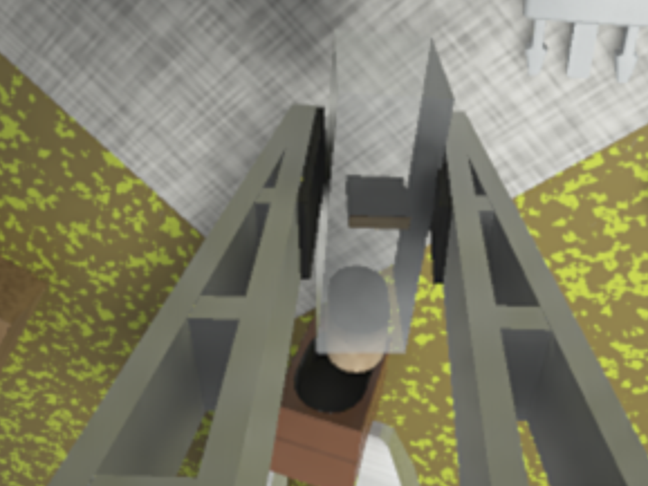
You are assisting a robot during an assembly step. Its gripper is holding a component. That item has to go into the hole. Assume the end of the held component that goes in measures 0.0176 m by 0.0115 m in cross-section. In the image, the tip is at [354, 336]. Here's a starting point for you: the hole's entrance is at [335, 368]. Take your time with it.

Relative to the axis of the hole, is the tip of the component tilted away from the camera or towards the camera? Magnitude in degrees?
0°

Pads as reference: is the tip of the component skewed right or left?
Left

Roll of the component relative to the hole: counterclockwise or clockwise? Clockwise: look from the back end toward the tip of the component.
Counterclockwise

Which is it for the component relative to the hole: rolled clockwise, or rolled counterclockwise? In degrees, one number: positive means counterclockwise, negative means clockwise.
+20

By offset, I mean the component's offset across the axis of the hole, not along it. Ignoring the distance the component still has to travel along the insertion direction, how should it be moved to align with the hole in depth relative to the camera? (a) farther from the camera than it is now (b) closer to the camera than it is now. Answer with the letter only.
b

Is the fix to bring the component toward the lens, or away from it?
Toward the lens, 1 mm.

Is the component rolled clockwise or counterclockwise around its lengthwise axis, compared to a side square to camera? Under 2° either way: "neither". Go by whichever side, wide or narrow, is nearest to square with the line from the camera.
Counterclockwise

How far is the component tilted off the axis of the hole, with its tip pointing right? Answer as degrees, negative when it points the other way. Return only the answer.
0

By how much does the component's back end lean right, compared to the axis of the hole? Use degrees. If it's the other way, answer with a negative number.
0
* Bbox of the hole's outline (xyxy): [296, 331, 372, 410]
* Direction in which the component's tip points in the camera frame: [-0.12, 0.83, 0.54]
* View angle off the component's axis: 41°

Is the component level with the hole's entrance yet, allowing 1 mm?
No
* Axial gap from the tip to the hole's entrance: 9 mm
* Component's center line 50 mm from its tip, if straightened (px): [383, 124]
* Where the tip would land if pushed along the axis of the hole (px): [349, 366]
